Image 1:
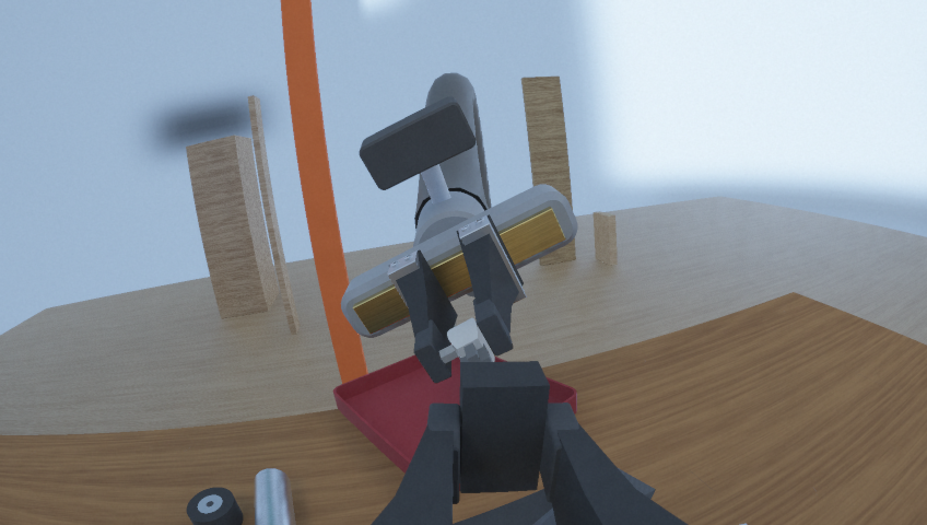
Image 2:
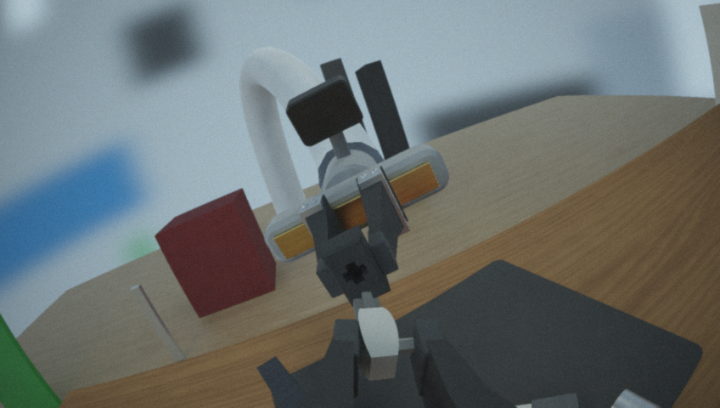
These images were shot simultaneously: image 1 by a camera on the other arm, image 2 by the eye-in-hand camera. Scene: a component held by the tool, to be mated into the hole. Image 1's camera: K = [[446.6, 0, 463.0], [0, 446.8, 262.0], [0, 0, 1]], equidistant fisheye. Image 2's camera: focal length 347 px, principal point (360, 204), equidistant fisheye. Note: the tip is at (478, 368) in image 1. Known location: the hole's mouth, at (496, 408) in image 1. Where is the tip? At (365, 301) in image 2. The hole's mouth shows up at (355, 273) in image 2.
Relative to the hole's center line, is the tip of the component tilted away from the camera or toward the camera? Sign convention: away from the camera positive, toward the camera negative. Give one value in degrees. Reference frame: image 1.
-4
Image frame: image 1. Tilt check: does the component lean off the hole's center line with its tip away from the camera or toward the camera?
Toward
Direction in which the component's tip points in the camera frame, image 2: [-0.14, -0.35, 0.93]
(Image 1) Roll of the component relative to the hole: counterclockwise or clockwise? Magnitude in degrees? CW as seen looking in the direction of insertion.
Clockwise, 28 degrees
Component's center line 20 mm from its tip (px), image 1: (472, 349)
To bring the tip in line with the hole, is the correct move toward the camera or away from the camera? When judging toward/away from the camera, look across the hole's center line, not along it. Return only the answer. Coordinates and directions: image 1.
Away
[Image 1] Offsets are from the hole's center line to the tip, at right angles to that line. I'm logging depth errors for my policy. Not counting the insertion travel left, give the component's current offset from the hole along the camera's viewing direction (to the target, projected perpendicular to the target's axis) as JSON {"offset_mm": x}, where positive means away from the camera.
{"offset_mm": -0.8}
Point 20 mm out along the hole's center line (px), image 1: (489, 377)
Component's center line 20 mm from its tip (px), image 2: (374, 333)
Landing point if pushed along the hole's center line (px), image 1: (485, 408)
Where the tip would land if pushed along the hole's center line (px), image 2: (360, 270)
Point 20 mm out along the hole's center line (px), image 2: (357, 296)
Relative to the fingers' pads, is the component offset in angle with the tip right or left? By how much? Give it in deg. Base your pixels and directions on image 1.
Right, 8 degrees
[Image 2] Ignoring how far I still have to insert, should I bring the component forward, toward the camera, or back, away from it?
I should bring it back.
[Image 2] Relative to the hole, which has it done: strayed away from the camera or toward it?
toward
